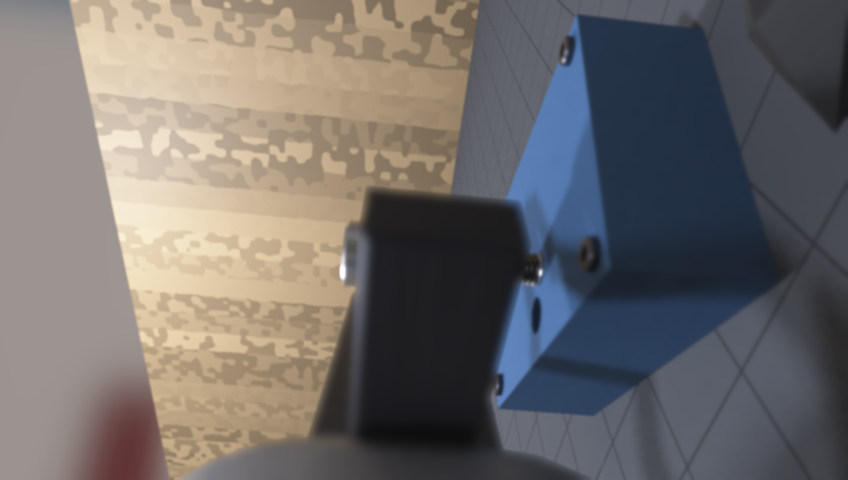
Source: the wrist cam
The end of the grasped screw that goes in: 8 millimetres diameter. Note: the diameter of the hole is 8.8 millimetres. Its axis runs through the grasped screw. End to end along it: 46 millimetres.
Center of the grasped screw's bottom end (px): (538, 269)
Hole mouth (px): (536, 315)
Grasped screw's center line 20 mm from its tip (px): (454, 262)
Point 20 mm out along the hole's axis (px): (451, 308)
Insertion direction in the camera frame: [0.99, 0.09, 0.06]
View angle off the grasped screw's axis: 75 degrees
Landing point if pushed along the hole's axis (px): (539, 269)

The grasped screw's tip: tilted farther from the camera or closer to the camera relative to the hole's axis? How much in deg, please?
0 degrees
